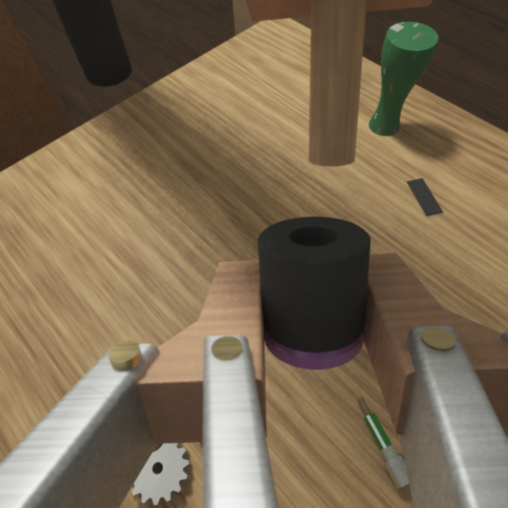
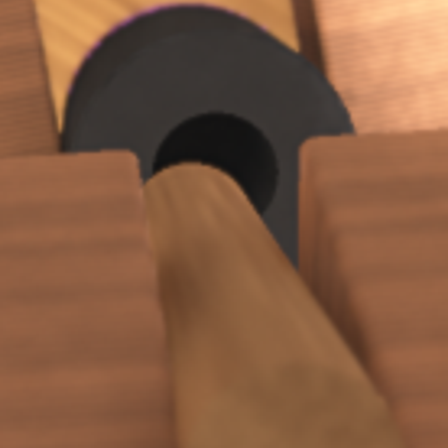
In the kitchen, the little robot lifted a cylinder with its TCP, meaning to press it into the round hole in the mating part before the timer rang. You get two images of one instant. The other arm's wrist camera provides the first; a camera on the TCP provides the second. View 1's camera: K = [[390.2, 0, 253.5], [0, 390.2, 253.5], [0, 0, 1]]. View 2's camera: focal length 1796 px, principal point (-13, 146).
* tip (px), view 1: (331, 159)
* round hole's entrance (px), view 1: (313, 235)
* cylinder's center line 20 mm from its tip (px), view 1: (337, 19)
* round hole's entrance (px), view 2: (215, 174)
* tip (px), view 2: (190, 224)
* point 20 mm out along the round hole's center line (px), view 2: (252, 237)
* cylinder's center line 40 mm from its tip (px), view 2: (264, 396)
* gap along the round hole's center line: 13.6 mm
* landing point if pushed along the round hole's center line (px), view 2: (171, 183)
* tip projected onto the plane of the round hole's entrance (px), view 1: (329, 234)

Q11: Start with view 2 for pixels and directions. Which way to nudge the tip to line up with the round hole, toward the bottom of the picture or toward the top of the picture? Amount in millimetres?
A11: up, 0.6 mm

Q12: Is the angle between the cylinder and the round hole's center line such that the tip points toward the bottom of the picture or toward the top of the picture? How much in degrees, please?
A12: down, 2.2°

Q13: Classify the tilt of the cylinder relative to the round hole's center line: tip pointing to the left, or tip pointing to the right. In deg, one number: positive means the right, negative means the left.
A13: +1.3

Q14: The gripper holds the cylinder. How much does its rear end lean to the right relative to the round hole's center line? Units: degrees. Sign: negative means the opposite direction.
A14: -1.3
